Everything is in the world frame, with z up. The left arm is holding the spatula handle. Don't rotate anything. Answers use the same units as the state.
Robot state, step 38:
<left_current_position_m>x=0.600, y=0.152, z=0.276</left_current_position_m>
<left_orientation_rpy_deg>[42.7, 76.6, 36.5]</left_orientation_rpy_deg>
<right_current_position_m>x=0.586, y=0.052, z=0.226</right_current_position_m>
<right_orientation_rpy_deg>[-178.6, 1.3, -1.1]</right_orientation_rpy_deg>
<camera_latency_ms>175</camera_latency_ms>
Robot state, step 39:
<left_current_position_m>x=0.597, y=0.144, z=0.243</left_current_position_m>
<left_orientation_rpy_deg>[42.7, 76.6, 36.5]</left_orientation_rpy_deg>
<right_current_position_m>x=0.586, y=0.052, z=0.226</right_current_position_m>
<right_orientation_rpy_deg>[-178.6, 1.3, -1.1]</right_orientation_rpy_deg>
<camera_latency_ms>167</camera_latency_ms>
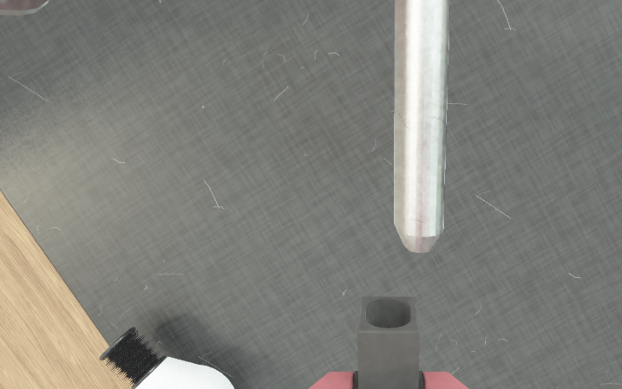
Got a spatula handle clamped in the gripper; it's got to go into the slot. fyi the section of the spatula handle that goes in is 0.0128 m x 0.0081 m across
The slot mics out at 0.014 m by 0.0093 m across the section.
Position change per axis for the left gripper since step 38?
x=-0.003, y=-0.008, z=-0.033
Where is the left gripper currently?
x=0.597, y=0.144, z=0.243
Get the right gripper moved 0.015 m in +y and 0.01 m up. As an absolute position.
x=0.586, y=0.067, z=0.236
